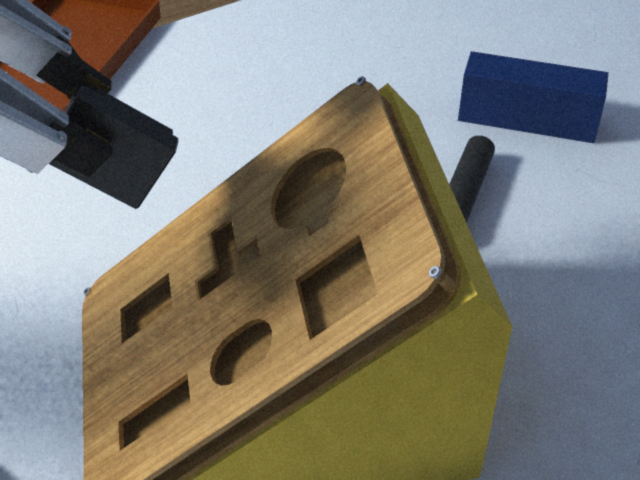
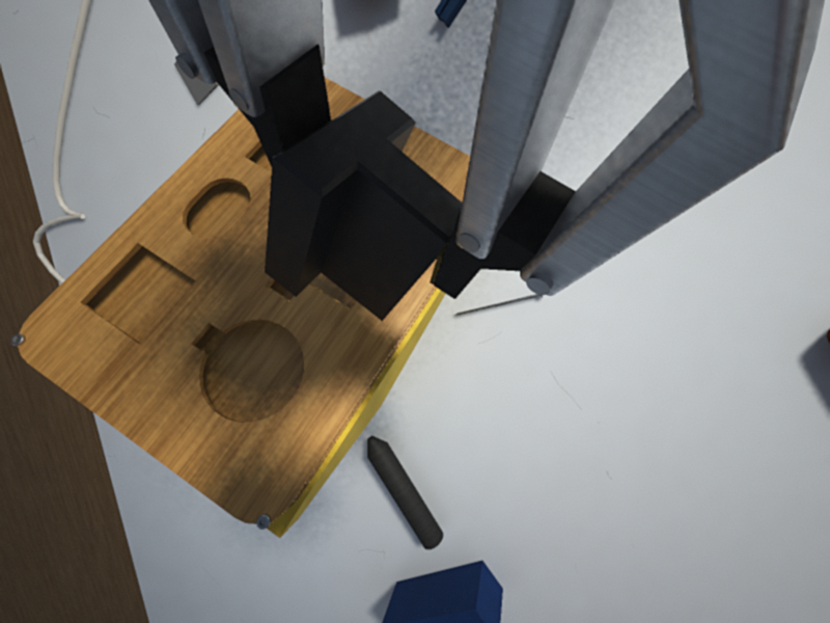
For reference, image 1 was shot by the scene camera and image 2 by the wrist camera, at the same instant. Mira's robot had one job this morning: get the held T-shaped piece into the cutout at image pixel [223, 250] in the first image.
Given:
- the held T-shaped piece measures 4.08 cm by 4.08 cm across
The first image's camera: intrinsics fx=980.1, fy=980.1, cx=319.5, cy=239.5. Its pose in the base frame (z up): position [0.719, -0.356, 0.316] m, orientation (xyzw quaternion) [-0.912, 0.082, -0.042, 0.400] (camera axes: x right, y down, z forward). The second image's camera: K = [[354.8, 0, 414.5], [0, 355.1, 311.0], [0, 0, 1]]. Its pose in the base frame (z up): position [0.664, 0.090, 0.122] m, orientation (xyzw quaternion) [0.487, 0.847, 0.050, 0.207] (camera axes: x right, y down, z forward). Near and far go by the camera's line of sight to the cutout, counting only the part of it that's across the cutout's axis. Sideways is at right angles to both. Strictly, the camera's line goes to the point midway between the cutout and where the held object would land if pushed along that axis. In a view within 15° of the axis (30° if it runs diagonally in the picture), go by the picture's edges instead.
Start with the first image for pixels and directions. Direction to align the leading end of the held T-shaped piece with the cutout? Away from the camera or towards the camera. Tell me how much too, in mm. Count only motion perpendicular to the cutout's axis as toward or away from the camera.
22 mm towards
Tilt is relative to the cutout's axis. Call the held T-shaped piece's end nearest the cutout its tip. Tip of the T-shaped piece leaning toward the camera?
Yes
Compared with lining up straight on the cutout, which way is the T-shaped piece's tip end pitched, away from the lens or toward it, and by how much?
Toward the lens, 20°
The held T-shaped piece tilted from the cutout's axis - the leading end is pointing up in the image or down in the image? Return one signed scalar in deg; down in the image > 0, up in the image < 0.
-9
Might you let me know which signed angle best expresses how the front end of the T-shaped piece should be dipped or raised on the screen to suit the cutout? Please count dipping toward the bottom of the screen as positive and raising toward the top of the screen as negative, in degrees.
+9°
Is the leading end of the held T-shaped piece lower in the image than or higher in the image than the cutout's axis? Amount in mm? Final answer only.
18 mm higher
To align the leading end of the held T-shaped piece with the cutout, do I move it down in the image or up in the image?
Down
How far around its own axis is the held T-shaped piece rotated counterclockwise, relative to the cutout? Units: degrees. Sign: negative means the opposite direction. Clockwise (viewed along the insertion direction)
-2
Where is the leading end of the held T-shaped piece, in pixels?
(162, 160)
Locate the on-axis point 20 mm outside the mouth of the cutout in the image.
(197, 230)
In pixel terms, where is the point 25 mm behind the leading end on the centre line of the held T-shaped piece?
(118, 136)
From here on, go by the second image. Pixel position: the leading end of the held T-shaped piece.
(348, 274)
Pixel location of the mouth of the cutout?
(324, 274)
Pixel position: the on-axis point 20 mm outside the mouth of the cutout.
(315, 257)
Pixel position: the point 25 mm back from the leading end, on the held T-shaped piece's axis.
(367, 236)
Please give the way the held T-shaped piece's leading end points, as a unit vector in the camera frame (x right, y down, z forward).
[-0.39, 0.38, 0.84]
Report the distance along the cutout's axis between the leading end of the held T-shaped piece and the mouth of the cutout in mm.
49 mm
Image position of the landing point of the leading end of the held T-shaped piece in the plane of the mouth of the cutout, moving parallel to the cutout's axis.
(361, 311)
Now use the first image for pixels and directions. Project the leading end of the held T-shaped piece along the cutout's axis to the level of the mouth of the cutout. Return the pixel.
(226, 209)
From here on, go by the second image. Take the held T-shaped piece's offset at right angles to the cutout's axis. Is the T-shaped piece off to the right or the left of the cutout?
It's off to the right.
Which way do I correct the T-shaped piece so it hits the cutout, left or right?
left
